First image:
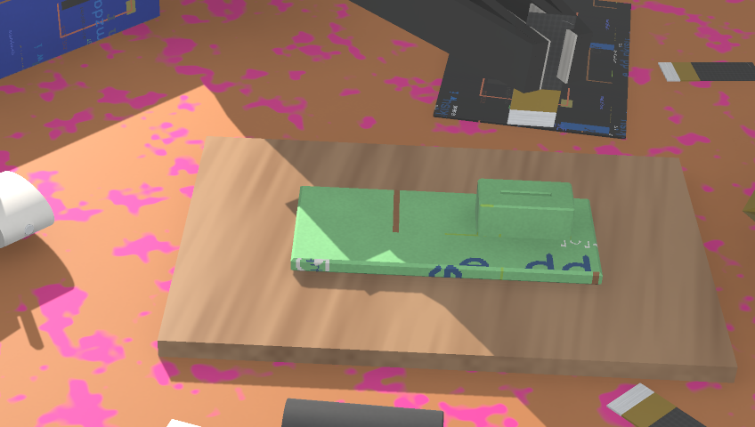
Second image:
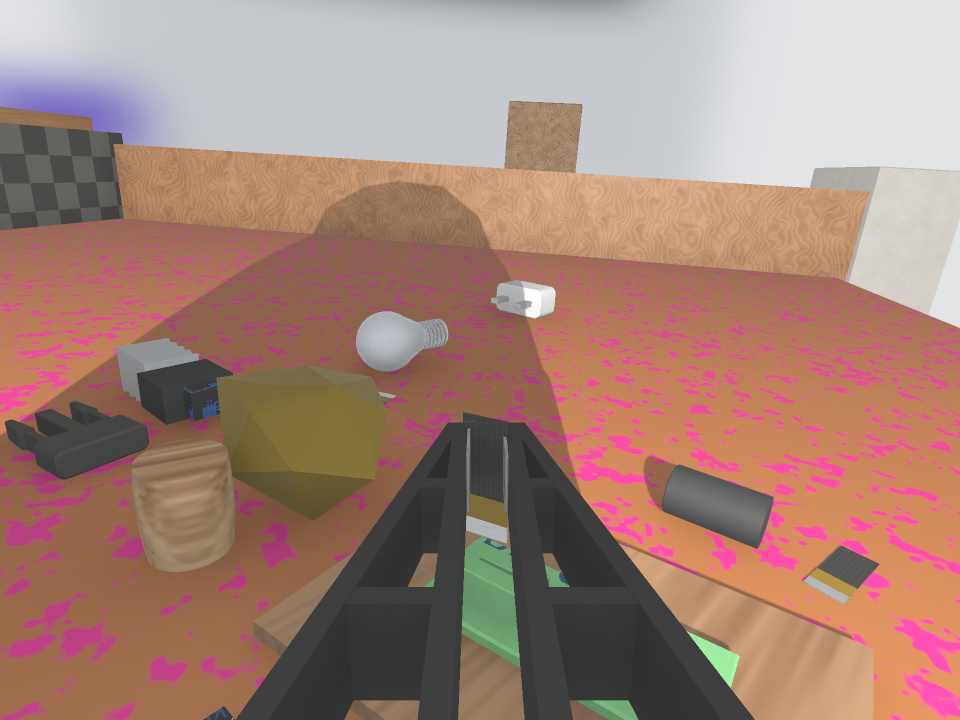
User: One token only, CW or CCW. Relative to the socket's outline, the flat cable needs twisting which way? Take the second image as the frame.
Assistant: CW
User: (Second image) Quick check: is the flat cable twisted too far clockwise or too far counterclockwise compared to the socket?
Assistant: counterclockwise
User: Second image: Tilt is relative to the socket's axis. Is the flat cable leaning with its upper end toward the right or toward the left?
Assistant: Its upper end is leaning toward the left.
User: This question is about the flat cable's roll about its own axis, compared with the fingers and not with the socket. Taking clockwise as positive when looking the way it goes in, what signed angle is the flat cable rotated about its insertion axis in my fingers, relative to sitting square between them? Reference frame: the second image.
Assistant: 29°
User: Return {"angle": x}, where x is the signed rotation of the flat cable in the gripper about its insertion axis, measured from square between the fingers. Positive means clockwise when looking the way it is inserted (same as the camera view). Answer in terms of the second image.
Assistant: {"angle": 29}
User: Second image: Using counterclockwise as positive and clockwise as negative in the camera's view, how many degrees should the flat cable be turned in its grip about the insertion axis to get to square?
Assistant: +29°
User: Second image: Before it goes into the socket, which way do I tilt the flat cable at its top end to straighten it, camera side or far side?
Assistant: Camera side
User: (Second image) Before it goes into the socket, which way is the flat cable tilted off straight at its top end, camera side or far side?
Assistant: Far side
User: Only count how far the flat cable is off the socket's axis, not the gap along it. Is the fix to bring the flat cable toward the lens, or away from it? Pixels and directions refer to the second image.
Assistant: Away from the lens, 7 mm.
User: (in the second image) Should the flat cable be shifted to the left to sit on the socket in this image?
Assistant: No
